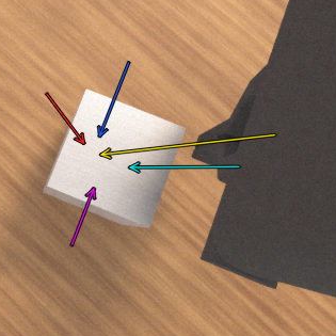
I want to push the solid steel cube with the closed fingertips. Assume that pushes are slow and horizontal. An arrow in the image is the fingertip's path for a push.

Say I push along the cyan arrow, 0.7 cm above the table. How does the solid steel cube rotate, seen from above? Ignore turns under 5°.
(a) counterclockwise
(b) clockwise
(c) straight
c
